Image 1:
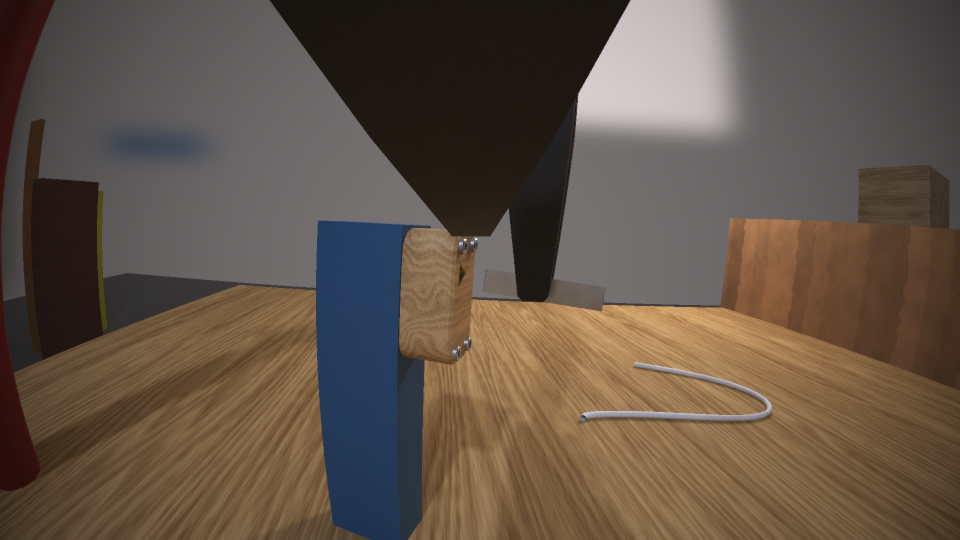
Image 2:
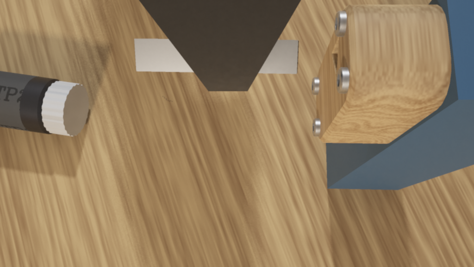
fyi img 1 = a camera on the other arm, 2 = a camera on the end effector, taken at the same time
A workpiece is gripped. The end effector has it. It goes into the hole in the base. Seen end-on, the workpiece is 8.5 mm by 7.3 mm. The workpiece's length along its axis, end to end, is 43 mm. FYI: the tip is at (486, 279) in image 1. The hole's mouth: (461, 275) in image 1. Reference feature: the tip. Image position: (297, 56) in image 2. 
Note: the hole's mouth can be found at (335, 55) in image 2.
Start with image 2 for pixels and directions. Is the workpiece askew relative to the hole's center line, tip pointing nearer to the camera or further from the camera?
nearer
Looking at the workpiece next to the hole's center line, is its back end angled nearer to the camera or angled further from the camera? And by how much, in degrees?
further, 3 degrees
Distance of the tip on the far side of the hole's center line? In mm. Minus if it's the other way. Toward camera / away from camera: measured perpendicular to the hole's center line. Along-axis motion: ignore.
0.6
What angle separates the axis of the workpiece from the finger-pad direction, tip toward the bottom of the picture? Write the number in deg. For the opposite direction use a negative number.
3
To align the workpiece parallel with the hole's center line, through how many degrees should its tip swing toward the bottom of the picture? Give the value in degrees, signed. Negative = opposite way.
0
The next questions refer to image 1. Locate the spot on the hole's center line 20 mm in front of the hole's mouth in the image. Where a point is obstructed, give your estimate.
(514, 280)
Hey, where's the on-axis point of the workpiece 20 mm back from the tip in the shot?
(540, 288)
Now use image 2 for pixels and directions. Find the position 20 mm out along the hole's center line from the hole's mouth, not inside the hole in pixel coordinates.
(257, 54)
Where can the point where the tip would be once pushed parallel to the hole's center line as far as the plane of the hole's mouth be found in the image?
(334, 56)
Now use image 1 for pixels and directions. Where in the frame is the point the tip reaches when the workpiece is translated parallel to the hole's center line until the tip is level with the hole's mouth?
(461, 277)
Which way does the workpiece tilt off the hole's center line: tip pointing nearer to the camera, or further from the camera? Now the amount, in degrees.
further, 1 degree
